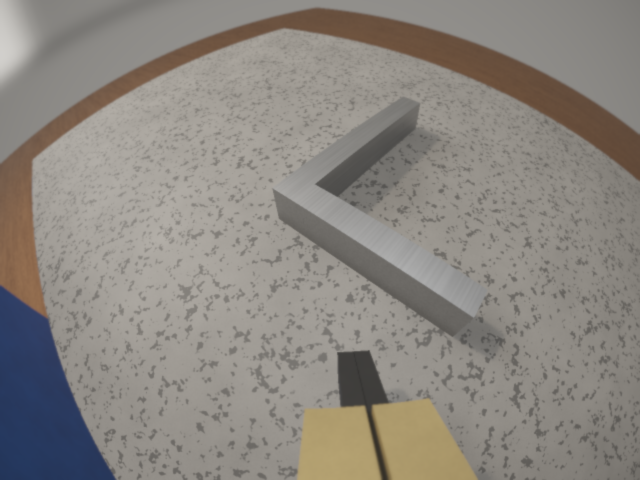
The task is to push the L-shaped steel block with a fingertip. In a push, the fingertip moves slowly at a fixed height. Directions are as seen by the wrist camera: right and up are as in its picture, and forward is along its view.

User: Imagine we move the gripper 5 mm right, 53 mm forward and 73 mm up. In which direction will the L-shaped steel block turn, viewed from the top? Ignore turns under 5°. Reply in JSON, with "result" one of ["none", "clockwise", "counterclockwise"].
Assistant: {"result": "none"}

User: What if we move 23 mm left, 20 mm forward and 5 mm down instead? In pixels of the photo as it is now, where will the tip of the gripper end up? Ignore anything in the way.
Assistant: (303, 357)

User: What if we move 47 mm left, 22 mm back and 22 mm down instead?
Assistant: (240, 428)

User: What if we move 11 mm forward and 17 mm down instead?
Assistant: (349, 385)
